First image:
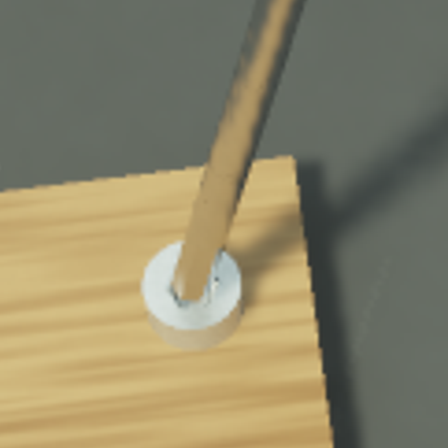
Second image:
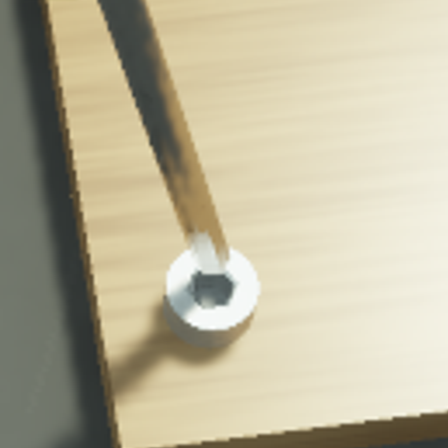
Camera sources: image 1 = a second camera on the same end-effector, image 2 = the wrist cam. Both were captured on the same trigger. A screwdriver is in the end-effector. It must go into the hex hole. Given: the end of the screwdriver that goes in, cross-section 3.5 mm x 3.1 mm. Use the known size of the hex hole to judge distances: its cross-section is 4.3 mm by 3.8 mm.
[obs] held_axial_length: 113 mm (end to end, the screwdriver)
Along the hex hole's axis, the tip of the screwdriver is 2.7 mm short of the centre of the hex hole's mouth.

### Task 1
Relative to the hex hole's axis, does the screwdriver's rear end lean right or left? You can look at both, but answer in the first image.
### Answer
right
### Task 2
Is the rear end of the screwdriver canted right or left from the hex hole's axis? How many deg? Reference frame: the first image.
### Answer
right, 13 degrees
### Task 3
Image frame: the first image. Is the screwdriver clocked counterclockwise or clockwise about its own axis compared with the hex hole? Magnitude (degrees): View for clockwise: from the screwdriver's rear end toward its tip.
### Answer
clockwise, 8 degrees
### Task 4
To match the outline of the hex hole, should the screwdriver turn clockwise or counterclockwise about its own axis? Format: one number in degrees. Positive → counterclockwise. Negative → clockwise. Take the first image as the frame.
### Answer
8
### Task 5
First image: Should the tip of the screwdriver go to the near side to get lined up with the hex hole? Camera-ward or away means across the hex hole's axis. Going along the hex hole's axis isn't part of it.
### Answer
no
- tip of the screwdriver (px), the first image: (190, 286)
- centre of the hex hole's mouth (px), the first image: (191, 284)
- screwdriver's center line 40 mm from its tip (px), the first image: (266, 45)
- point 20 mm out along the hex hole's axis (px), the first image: (173, 177)
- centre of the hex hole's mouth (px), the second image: (212, 286)
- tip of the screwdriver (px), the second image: (212, 260)
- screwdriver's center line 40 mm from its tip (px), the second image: (143, 61)
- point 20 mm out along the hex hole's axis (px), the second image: (229, 188)
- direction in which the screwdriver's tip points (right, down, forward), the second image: [0.21, 0.29, 0.93]
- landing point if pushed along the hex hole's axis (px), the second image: (210, 272)
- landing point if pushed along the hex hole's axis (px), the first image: (193, 299)
